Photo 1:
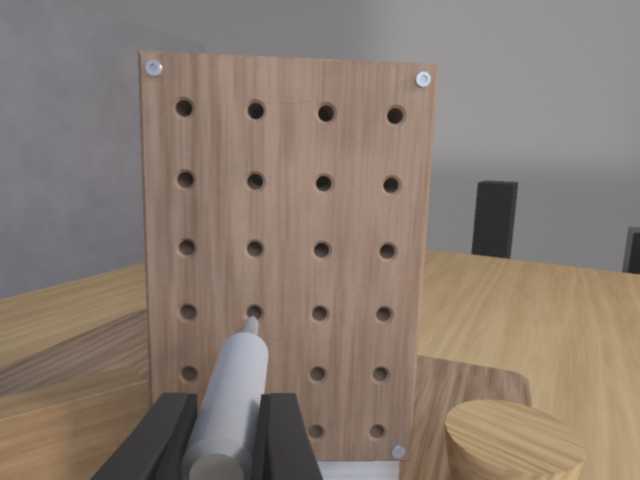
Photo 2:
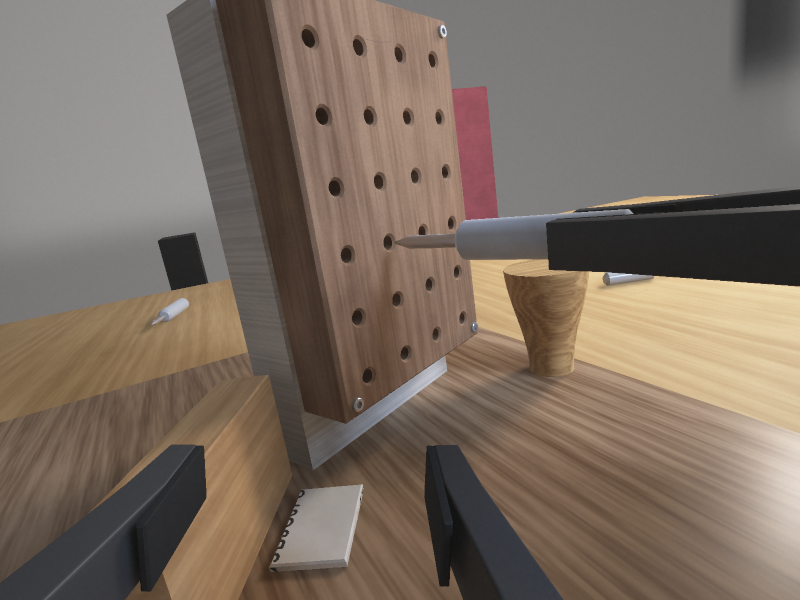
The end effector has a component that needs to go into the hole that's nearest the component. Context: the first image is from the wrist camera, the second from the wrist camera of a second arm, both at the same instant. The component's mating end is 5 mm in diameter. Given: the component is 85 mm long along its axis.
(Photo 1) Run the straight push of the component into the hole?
Yes. It's lined up and straight, so slide it straight in.

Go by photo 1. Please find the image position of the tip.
x=253, y=316

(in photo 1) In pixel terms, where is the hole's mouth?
x=253, y=313

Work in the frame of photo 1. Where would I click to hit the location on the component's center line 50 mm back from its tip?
x=237, y=384

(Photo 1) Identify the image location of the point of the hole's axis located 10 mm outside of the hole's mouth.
x=251, y=323

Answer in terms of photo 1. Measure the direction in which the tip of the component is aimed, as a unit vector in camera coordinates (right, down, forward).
[-0.06, -0.19, 0.98]

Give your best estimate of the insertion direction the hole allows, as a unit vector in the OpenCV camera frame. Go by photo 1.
[-0.06, -0.18, 0.98]

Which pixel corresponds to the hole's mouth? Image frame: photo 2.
x=389, y=242

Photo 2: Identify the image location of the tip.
x=394, y=242

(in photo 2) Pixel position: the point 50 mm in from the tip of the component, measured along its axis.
x=515, y=238

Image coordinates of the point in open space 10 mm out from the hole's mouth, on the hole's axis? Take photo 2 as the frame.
x=409, y=241

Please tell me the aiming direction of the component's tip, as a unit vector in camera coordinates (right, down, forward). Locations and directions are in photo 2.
[-0.78, -0.05, 0.62]

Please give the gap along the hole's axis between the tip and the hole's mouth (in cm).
0.3 cm

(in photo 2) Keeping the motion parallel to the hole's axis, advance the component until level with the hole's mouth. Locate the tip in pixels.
x=389, y=243

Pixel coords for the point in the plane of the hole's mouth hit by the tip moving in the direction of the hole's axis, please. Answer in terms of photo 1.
x=253, y=314
